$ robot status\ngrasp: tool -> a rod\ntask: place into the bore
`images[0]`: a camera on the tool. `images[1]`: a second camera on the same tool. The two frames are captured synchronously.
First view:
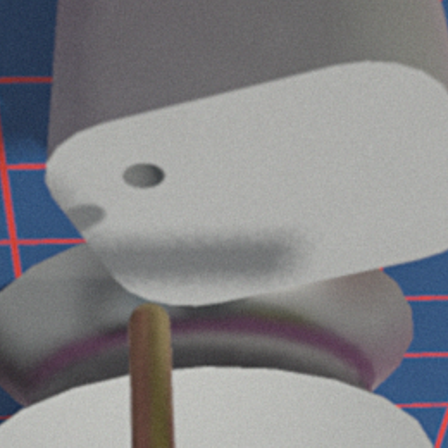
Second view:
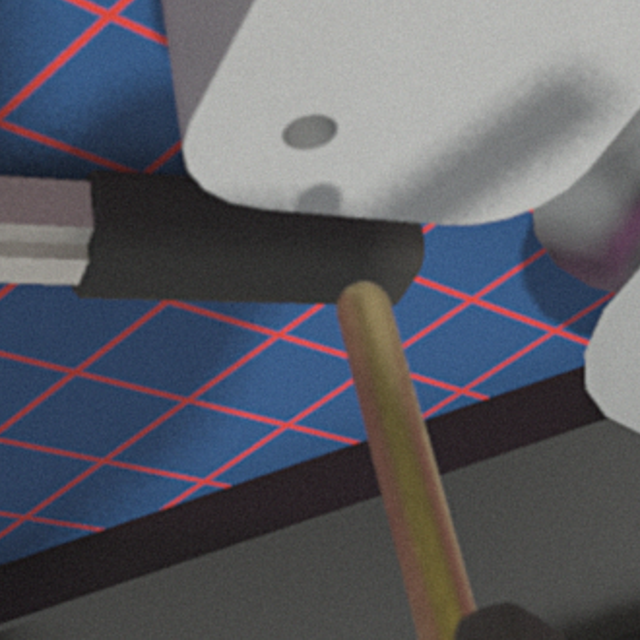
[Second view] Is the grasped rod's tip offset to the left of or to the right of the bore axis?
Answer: right
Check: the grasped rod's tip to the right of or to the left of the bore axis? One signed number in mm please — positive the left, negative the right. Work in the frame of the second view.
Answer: -1
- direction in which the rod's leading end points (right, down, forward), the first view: [-0.08, -0.70, 0.71]
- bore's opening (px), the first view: (143, 176)
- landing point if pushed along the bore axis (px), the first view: (148, 181)
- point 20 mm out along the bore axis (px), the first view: (143, 333)
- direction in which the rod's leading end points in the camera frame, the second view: [-0.27, -0.74, 0.62]
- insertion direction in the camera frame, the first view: [-0.05, -0.69, 0.72]
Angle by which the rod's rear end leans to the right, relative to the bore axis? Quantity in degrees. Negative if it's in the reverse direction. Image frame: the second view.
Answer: 2
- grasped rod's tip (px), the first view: (148, 305)
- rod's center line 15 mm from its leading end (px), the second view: (402, 454)
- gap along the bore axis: 16 mm
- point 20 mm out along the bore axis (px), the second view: (352, 329)
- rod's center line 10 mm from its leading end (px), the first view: (151, 394)
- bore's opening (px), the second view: (310, 132)
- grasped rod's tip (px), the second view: (357, 287)
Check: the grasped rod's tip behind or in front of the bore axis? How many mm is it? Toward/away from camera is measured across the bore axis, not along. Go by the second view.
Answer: 1 mm behind
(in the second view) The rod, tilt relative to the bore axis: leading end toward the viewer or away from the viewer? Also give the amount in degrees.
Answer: 0°
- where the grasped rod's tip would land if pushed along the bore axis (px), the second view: (323, 133)
